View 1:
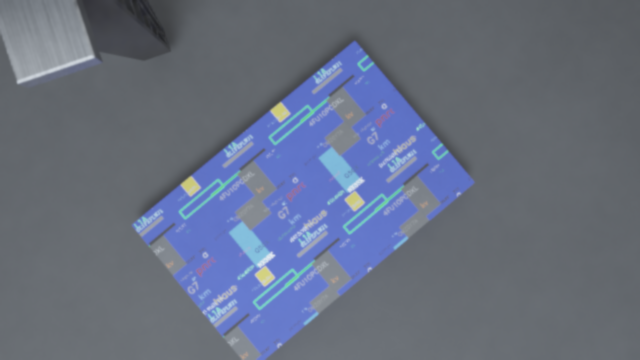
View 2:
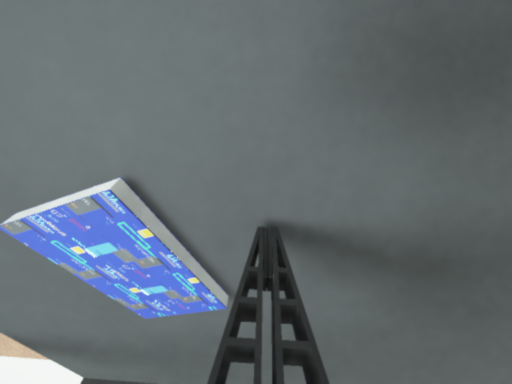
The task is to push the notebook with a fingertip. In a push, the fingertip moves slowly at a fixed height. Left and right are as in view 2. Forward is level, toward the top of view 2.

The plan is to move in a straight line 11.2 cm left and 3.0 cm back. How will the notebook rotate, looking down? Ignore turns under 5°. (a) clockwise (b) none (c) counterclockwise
c
